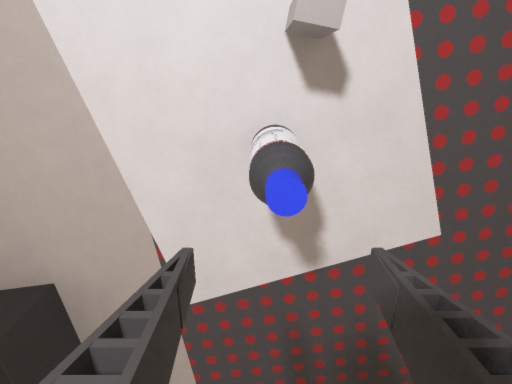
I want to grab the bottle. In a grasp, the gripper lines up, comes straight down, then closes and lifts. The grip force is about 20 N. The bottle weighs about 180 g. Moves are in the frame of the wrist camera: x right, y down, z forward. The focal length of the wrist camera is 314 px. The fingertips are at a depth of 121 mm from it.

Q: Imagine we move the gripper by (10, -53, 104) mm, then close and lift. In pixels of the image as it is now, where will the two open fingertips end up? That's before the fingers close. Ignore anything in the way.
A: (236, 157) and (330, 157)

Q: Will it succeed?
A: No.

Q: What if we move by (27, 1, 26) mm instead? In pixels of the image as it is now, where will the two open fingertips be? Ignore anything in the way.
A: (263, 253) and (406, 253)

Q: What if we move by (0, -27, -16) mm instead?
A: (185, 195) and (385, 195)

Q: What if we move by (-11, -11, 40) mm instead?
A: (187, 226) and (318, 226)

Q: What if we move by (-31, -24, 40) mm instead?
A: (148, 199) and (279, 199)
